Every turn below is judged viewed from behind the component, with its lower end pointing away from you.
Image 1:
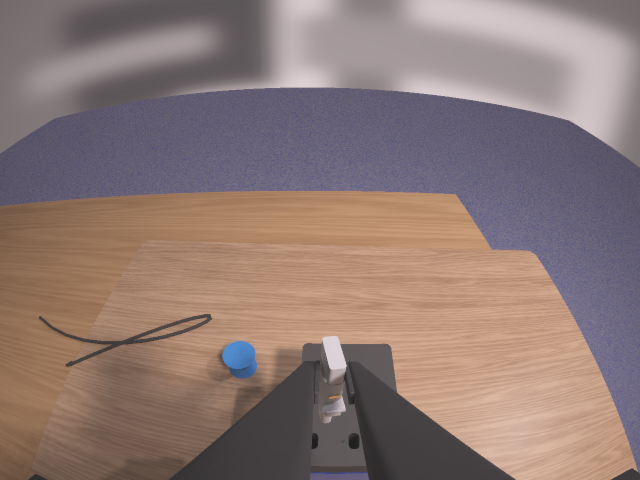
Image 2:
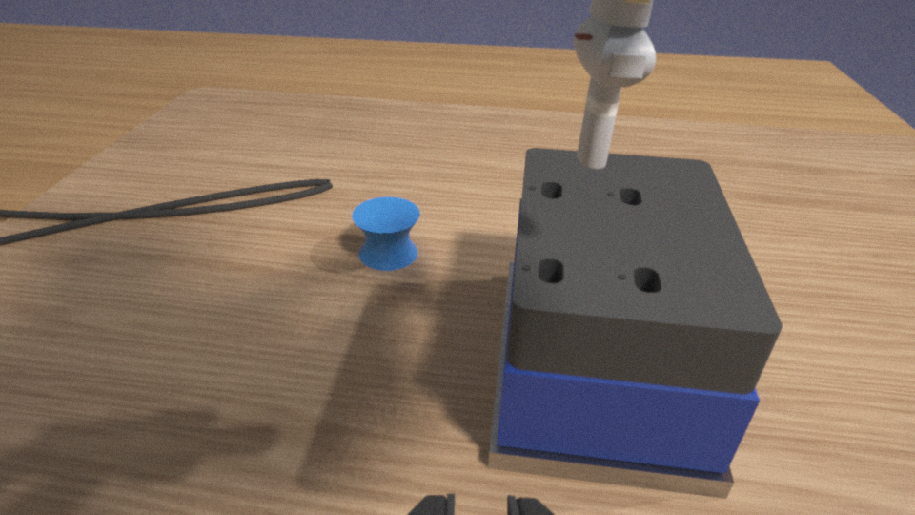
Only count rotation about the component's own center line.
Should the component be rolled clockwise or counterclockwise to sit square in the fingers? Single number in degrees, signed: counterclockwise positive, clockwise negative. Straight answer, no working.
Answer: -12
